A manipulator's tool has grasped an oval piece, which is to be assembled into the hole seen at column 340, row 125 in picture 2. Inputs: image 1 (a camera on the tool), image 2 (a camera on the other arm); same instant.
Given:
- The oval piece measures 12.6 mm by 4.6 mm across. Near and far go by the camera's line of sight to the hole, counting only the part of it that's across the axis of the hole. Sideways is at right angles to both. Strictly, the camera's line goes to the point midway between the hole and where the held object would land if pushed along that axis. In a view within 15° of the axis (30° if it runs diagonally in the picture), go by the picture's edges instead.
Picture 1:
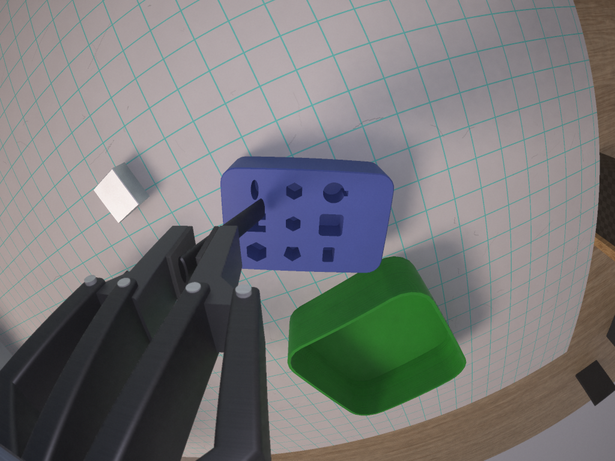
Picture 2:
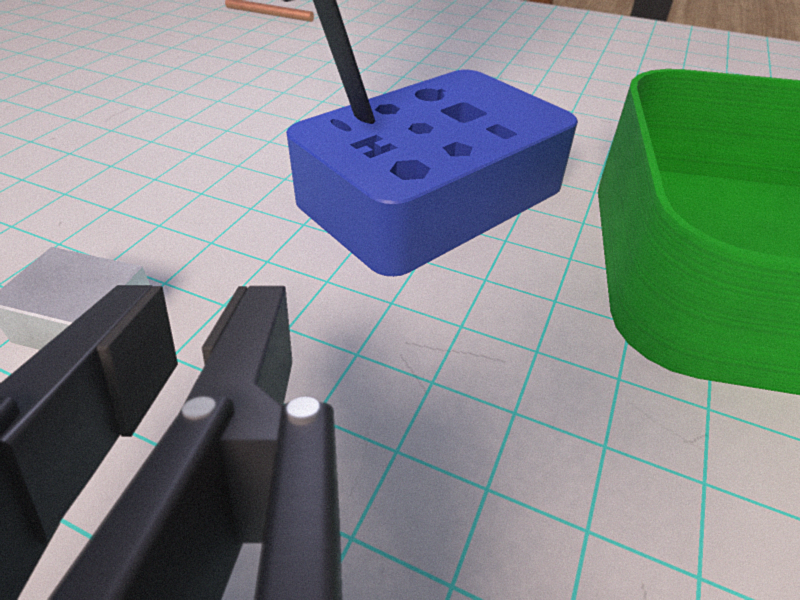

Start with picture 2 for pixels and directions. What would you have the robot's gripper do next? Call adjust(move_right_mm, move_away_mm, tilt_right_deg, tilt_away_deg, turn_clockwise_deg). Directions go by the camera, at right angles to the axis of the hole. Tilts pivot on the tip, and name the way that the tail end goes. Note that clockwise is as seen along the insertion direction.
adjust(-9.5, 5.0, 15, 9, 2)

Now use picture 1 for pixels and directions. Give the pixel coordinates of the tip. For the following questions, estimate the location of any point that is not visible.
[261, 208]

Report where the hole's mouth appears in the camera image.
[254, 190]

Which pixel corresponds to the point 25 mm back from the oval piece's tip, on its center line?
[241, 223]

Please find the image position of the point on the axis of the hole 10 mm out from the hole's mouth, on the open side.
[252, 195]

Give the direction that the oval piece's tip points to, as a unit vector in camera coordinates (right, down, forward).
[0.29, -0.39, 0.87]

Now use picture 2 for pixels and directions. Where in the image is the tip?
[364, 118]

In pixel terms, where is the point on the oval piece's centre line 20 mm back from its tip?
[349, 73]

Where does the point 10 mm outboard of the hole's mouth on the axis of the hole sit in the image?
[339, 100]

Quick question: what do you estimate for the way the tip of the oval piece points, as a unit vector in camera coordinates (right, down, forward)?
[0.23, 0.57, 0.79]

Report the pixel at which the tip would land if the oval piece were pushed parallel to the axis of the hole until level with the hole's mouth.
[365, 130]

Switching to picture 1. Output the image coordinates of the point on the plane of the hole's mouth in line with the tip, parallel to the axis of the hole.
[263, 205]

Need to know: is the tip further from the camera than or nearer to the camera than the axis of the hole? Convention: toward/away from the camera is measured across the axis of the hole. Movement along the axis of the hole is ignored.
further

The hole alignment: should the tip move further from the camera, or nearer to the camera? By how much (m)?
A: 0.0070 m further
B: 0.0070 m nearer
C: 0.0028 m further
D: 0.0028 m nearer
B

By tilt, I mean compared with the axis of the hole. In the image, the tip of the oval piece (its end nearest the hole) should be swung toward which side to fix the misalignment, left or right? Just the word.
left

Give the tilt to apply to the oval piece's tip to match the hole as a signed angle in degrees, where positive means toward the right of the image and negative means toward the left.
-16.9°
